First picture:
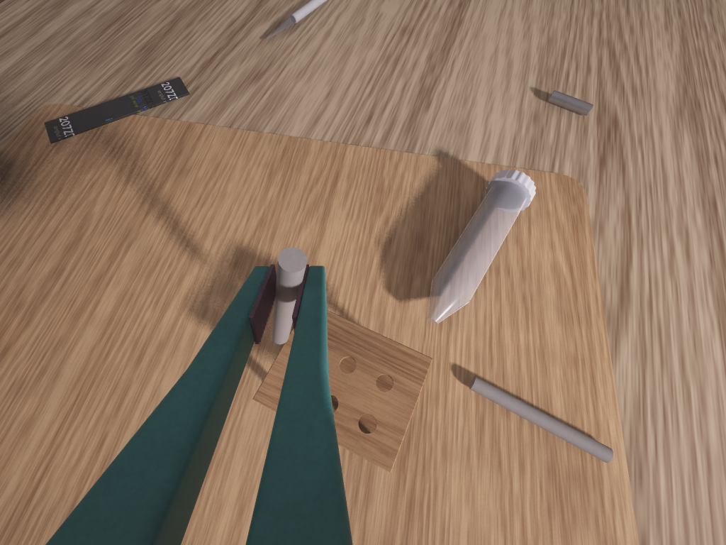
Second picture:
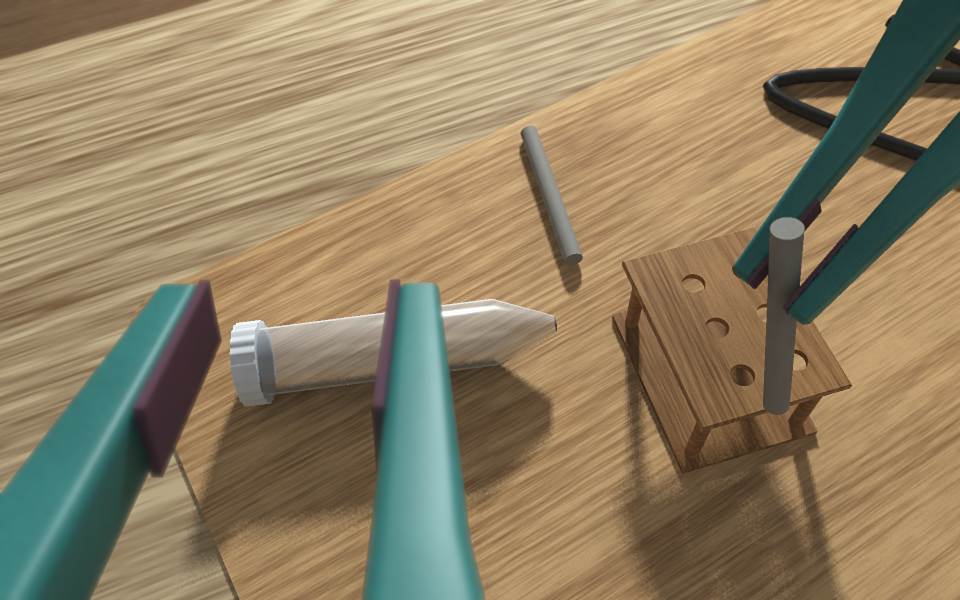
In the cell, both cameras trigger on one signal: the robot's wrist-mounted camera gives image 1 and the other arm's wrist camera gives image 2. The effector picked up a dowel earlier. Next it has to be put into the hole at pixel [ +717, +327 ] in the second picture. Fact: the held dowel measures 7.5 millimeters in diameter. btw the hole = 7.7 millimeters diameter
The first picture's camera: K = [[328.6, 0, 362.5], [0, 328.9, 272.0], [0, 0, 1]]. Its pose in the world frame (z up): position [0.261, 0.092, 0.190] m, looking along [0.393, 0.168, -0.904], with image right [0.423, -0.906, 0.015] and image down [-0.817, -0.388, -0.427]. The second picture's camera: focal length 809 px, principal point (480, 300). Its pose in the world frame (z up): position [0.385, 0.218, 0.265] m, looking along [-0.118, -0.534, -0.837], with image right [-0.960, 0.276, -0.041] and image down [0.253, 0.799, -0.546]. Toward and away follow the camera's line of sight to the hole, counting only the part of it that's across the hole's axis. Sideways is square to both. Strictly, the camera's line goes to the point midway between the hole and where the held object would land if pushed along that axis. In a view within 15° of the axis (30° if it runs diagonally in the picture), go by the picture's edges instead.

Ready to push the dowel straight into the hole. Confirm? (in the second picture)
No. Tilt the dowel's top 14 degrees right and 2 degrees toward the camera, pivoting on its tip. Move the dowel 25.5 mm left and 20.2 mm away from the camera. Then slide it straight in.
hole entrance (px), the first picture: (347, 364)
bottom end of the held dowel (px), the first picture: (280, 336)
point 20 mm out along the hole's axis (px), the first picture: (346, 356)
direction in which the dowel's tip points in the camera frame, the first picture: [-0.26, 0.44, 0.86]
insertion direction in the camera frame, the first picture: [-0.02, 0.43, 0.90]
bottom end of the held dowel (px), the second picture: (776, 404)
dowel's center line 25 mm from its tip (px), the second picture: (779, 352)
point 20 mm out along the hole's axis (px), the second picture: (730, 293)
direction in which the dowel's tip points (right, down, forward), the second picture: [0.23, 0.66, 0.72]
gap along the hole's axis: 6.1 mm
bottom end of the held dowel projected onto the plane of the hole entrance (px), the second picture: (770, 413)
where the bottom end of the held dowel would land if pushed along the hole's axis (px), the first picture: (283, 339)

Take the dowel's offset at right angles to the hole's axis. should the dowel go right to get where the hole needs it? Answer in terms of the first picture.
yes

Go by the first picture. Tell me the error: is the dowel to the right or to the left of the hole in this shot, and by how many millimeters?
To the left, 30.4 millimeters

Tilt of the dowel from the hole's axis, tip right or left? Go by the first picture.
left

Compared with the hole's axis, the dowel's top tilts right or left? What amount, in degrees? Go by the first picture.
right, 14 degrees
